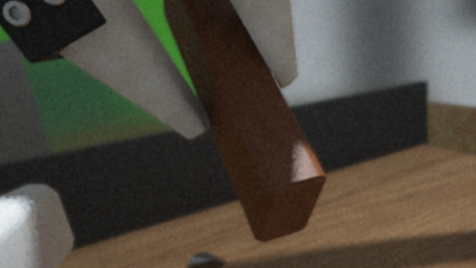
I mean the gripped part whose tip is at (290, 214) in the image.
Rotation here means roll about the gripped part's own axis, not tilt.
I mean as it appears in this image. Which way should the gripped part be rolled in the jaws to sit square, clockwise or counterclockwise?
counterclockwise
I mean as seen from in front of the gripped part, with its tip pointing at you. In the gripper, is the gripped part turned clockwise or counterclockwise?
clockwise
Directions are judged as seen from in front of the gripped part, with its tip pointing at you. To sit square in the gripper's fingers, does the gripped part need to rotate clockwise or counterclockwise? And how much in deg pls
counterclockwise, 31 degrees
